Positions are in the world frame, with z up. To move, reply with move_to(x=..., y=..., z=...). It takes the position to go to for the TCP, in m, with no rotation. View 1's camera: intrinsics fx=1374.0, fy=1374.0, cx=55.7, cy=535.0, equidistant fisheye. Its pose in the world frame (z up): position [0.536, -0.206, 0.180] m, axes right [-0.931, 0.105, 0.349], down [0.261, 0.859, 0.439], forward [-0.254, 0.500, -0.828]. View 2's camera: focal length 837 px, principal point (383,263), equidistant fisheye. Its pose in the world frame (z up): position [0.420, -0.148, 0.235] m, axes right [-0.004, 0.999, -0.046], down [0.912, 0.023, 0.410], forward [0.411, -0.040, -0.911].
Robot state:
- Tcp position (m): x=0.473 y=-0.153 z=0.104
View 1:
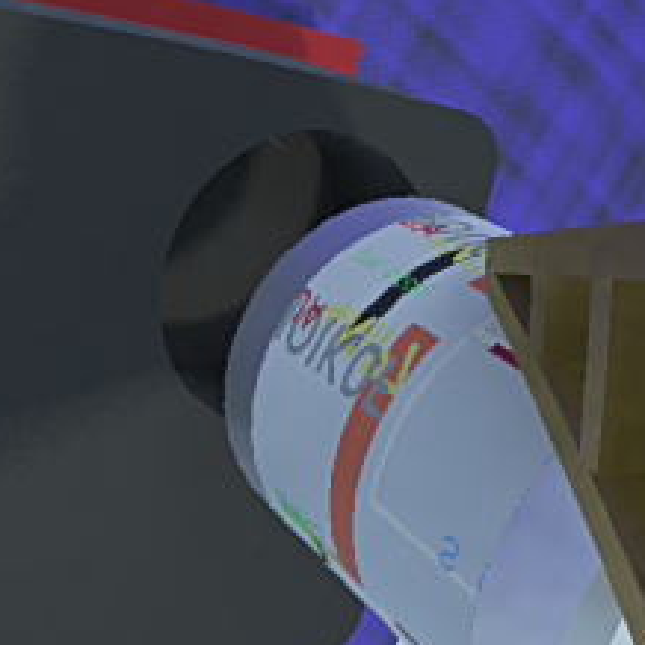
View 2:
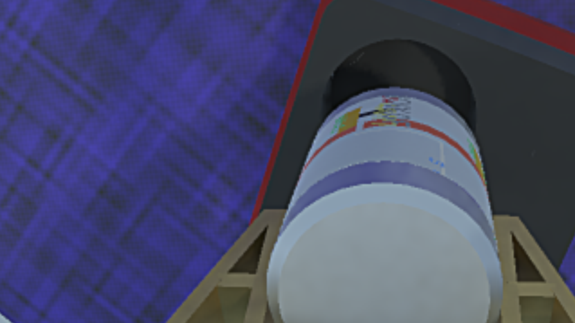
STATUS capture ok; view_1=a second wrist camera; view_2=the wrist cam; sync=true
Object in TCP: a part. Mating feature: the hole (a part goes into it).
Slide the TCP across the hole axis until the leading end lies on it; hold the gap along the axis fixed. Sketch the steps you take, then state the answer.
Now at x=0.473 y=-0.153 z=0.104
Move by x=-0.005 y=0.000 z=0.000
x: 0.473 - 0.005 = 0.468
y: -0.153 + 0.000 = -0.153
z: 0.104 + 0.000 = 0.104
So: move_to(x=0.468, y=-0.153, z=0.104)
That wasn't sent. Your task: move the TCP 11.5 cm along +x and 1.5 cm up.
move_to(x=0.588, y=-0.153, z=0.119)
